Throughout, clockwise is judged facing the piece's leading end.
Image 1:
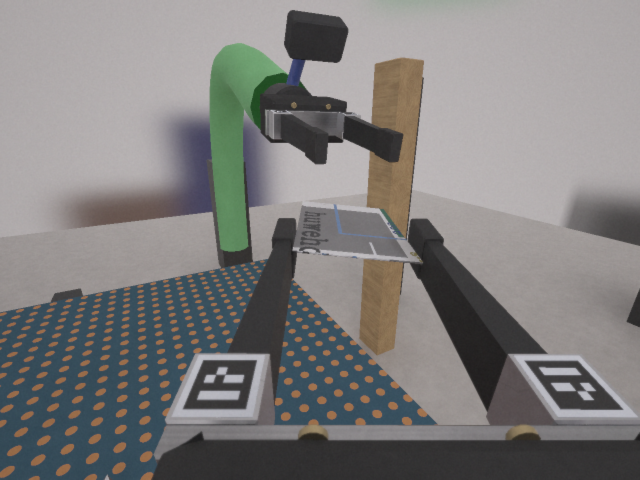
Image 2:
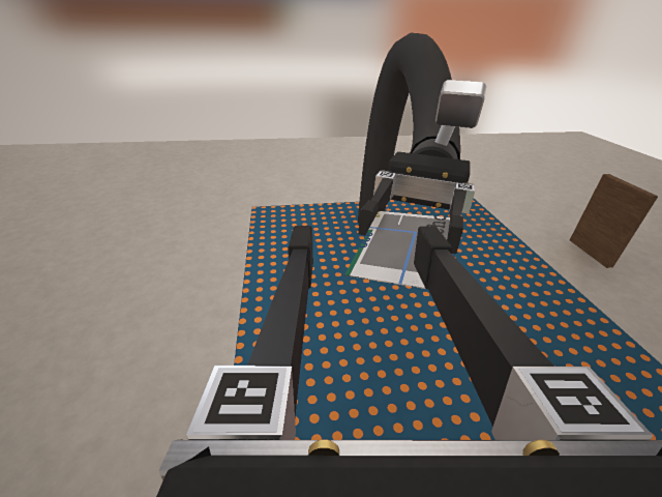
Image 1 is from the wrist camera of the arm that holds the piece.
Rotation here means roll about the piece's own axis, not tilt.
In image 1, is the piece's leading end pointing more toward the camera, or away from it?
away

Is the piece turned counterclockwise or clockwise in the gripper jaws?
counterclockwise
